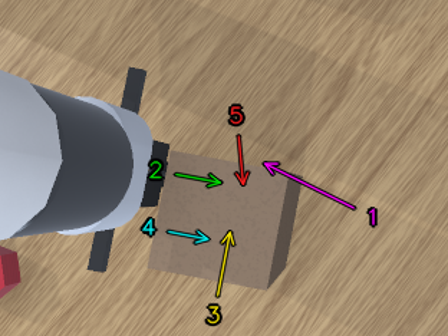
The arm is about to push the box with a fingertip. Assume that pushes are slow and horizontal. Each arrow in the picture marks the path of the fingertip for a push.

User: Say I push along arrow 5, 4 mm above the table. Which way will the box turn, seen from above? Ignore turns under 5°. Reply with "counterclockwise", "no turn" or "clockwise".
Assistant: no turn

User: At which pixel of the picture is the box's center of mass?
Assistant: (235, 216)

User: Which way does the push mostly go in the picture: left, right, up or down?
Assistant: down
